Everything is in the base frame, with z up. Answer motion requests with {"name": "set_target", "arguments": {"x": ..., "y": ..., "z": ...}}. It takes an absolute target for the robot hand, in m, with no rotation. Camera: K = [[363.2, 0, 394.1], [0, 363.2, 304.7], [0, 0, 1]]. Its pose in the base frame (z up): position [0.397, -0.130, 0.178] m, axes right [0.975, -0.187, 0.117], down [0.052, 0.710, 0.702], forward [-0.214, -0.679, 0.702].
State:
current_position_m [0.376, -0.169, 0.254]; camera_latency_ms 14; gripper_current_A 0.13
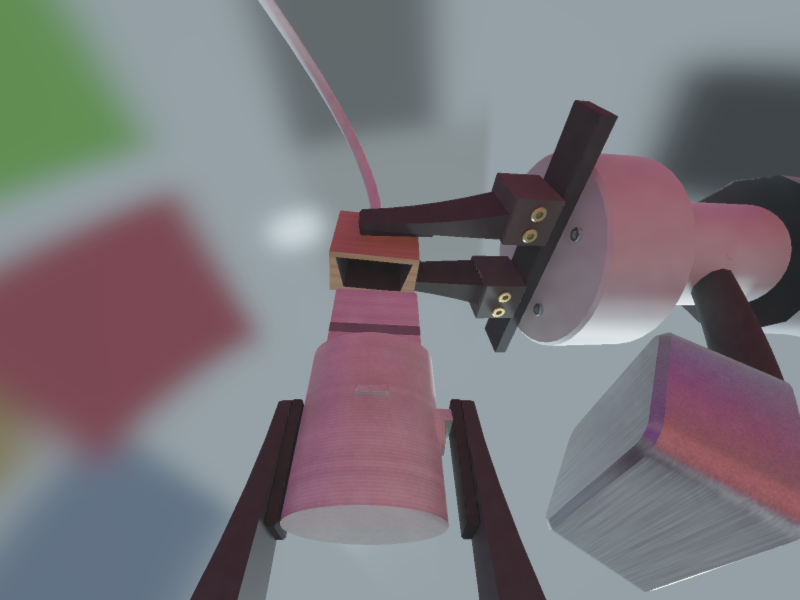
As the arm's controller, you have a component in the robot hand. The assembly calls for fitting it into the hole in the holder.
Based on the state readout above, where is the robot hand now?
[0.376, -0.169, 0.254]
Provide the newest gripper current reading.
0.13 A
